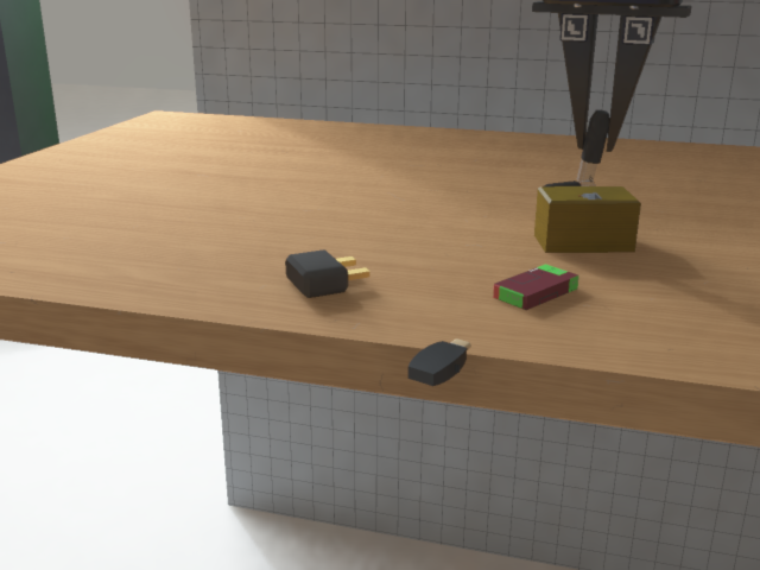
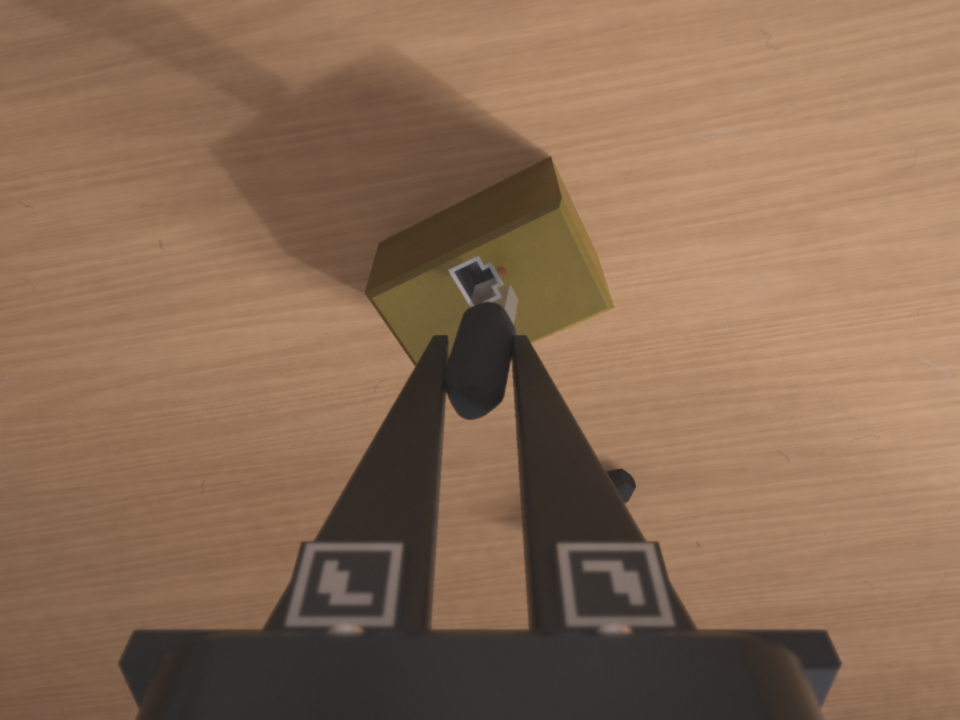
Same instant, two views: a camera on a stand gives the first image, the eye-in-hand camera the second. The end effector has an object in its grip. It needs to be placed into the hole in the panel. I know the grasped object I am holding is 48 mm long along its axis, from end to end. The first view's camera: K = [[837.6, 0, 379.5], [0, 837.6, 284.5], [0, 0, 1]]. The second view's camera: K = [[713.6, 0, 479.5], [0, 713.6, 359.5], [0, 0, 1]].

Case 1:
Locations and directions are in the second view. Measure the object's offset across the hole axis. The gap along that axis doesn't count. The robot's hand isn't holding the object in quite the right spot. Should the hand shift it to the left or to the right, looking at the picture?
It should shift it to the left.
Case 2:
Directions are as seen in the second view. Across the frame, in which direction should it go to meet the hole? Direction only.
left
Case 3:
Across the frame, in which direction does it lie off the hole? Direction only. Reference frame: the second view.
right
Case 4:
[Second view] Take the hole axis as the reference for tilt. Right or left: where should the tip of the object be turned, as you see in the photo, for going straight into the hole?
left
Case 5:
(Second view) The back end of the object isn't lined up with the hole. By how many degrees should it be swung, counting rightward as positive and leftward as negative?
+8°
